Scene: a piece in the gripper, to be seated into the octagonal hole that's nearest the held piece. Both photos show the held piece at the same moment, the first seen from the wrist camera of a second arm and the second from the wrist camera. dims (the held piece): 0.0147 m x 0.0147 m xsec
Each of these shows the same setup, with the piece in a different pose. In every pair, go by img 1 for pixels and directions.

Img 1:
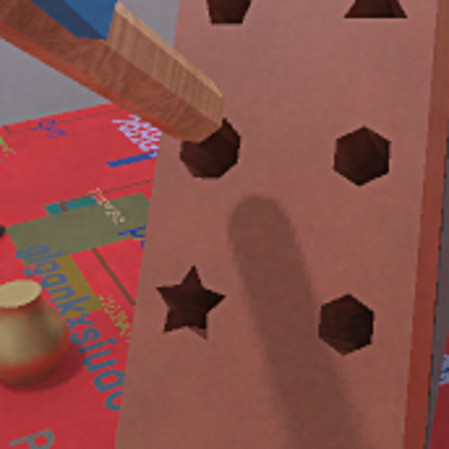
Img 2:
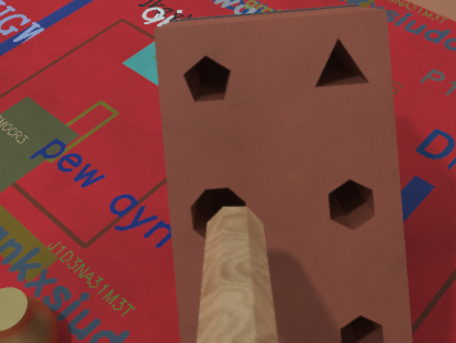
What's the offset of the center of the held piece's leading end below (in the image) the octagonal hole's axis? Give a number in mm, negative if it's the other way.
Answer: -2

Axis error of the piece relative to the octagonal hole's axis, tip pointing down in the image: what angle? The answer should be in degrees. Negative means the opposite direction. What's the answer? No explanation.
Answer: -2

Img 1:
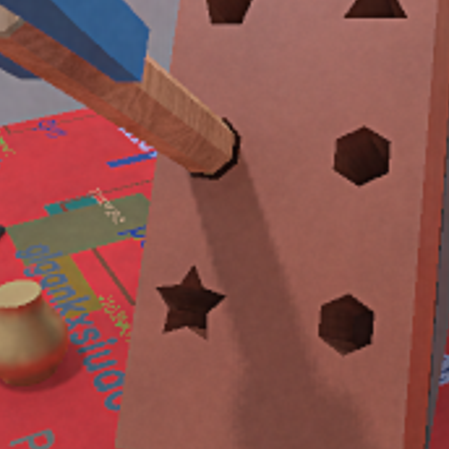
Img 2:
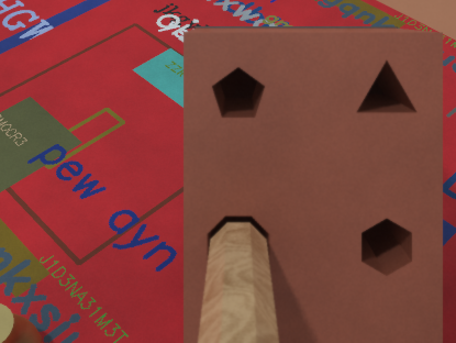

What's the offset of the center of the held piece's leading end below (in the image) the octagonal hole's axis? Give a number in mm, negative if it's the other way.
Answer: 0

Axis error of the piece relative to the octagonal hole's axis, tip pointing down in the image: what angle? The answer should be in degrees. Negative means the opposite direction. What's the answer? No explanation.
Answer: 0

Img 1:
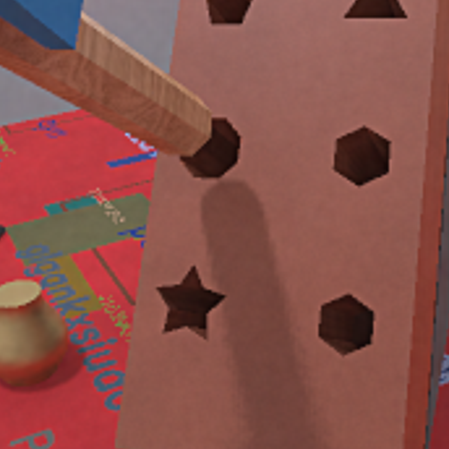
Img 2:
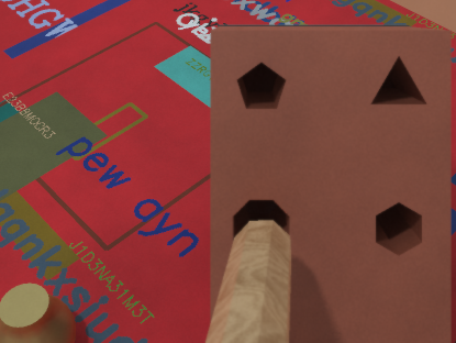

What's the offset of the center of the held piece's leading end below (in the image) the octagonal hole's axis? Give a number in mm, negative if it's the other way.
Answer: 0
